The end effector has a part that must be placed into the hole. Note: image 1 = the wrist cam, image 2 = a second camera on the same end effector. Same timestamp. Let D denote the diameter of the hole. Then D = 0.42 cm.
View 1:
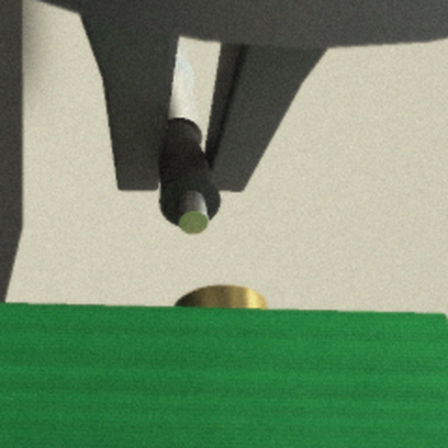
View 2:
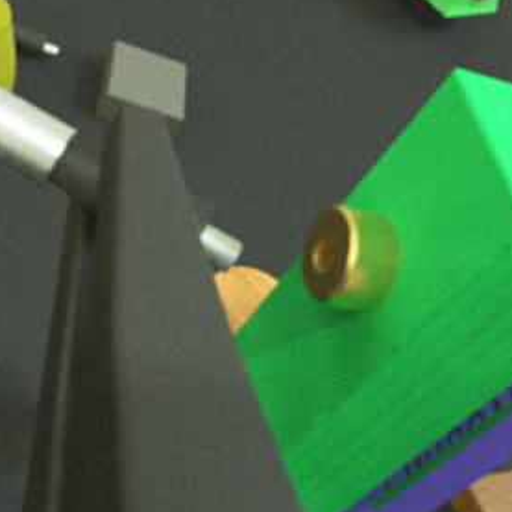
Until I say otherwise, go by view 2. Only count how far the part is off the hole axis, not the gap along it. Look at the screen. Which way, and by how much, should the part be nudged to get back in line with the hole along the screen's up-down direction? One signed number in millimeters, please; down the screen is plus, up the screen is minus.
-3 mm
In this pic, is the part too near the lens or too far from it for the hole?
Too far
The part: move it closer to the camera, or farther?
Closer
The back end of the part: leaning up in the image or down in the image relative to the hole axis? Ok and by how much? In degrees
Up, 17°
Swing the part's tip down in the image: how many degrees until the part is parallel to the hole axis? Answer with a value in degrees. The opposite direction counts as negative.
-17
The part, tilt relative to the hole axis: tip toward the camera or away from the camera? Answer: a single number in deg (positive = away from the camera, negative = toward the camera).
-16
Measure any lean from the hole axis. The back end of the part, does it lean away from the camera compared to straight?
Yes
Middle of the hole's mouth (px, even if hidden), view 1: [219, 304]
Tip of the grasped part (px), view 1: [193, 222]
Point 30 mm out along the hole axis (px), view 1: [200, 108]
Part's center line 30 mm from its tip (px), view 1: [173, 113]
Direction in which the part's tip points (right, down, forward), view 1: [-0.01, 0.47, -0.88]
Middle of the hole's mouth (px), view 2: [325, 252]
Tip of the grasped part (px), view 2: [233, 259]
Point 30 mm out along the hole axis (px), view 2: [63, 189]
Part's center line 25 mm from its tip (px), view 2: [33, 143]
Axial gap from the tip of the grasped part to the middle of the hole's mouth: 10 mm
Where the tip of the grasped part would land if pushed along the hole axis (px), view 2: [316, 278]
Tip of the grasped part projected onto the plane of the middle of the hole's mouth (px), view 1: [199, 297]
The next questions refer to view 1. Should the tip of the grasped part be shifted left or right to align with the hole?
Right
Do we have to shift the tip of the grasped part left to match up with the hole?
No
